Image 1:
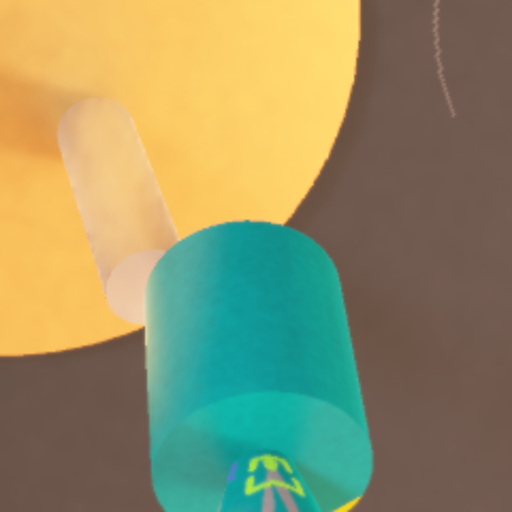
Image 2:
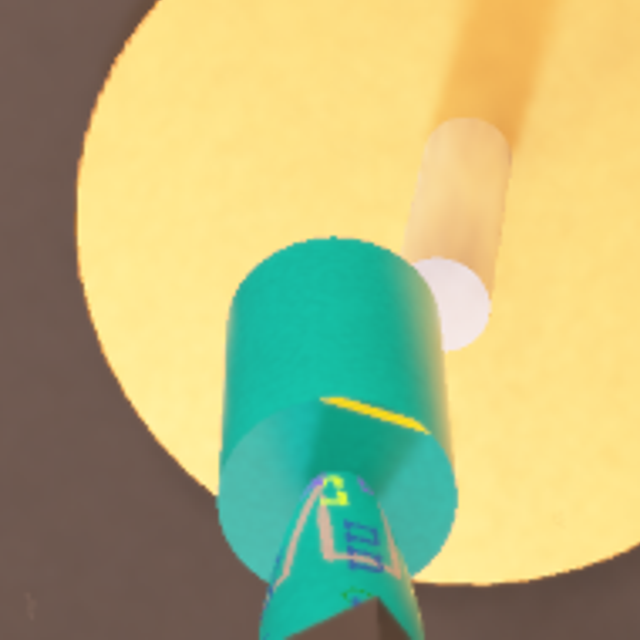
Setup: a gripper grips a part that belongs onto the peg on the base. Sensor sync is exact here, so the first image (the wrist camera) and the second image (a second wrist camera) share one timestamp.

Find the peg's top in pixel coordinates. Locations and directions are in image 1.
(150, 287)
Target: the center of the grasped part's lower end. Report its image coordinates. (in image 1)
(242, 297)
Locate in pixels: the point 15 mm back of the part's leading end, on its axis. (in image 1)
(256, 417)
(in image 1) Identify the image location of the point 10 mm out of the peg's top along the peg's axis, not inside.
(172, 351)
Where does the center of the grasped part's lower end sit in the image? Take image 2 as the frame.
(333, 328)
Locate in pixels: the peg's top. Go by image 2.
(439, 304)
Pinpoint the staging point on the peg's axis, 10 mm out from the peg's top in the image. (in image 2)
(428, 364)
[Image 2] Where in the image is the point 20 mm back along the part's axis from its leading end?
(337, 491)
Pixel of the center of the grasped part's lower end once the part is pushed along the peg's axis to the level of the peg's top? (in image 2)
(350, 268)
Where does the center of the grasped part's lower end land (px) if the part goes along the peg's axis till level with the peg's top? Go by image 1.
(214, 233)
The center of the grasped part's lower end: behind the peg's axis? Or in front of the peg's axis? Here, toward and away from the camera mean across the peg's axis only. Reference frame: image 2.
In front
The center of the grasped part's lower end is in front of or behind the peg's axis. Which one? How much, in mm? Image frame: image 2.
In front, 1 mm
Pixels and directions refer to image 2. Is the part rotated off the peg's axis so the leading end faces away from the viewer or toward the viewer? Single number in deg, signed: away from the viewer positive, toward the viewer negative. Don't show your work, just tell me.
-4
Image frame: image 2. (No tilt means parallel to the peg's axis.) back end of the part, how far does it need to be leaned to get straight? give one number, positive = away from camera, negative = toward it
-4°
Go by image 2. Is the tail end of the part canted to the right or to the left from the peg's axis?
Right
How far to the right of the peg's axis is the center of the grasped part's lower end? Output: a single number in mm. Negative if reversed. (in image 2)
-8
